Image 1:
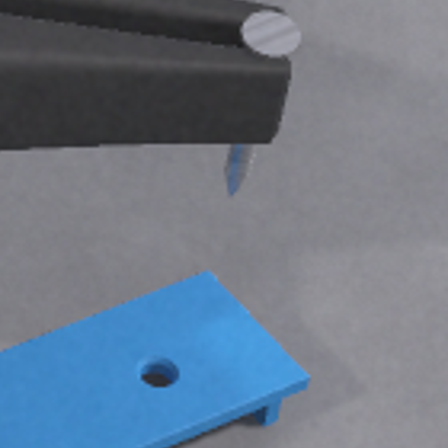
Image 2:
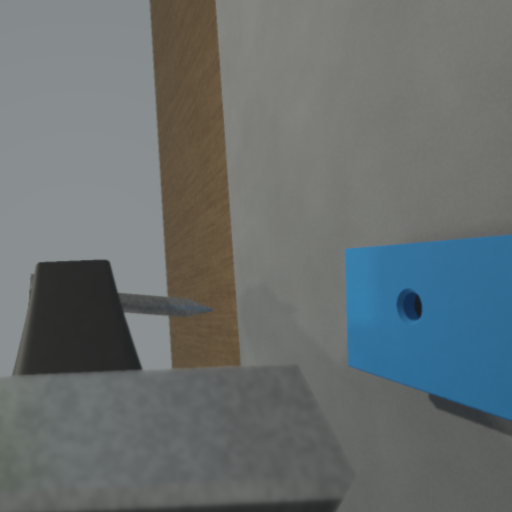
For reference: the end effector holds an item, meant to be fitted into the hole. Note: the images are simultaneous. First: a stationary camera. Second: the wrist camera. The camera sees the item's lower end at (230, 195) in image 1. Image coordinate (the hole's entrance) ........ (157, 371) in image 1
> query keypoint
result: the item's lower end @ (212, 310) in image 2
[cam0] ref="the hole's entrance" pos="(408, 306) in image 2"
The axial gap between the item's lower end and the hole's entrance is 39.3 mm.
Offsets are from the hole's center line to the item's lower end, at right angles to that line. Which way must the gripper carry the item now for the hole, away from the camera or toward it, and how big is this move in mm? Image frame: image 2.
Toward the camera, 8.2 mm.
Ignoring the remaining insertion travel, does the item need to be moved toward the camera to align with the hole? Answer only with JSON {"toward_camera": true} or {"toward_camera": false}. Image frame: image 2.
{"toward_camera": true}
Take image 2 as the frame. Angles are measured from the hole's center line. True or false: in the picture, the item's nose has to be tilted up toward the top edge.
True
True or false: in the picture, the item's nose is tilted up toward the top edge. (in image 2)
False
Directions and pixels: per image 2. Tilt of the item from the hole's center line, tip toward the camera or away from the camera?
away
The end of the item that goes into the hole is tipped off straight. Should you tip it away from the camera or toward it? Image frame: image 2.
toward
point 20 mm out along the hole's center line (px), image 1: (173, 290)
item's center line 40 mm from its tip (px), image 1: (269, 40)
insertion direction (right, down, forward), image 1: [-0.07, 0.77, 0.64]
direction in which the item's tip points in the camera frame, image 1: [-0.07, 0.66, 0.75]
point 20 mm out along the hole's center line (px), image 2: (315, 311)
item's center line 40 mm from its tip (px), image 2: (36, 295)
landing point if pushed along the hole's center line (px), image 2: (383, 301)
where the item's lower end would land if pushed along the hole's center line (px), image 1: (197, 358)
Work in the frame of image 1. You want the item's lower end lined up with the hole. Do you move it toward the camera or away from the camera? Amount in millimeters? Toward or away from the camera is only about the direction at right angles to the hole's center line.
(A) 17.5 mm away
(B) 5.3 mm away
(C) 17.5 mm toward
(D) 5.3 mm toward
D
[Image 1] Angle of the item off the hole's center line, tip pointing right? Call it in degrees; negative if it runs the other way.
-2
